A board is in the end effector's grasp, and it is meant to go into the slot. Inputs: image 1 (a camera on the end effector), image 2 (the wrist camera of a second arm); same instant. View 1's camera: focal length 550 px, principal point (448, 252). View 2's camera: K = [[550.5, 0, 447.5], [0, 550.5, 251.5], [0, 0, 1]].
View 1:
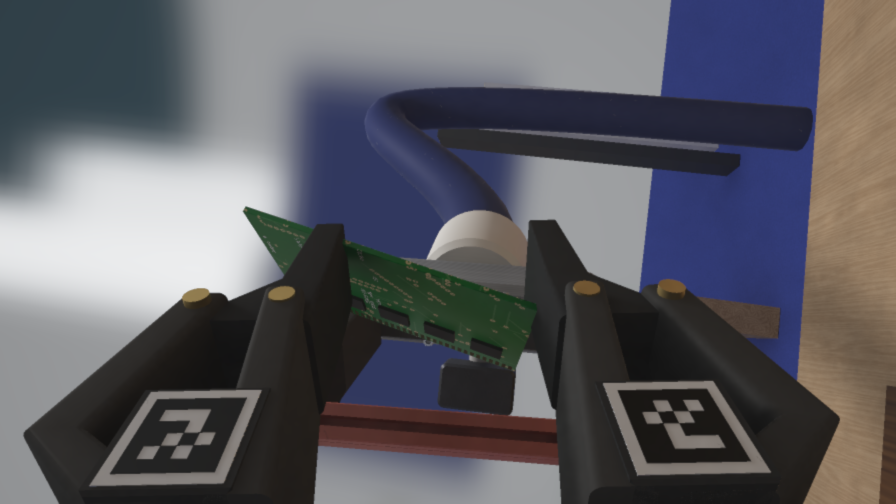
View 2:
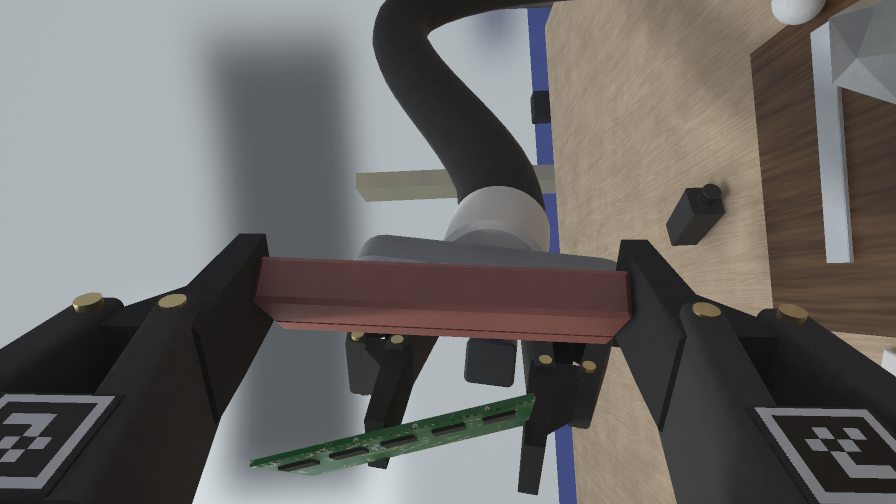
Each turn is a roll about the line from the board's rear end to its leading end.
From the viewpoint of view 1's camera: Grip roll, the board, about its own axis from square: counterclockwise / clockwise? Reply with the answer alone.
clockwise
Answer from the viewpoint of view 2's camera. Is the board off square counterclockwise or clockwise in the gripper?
counterclockwise
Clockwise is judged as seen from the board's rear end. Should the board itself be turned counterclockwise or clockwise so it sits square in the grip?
counterclockwise
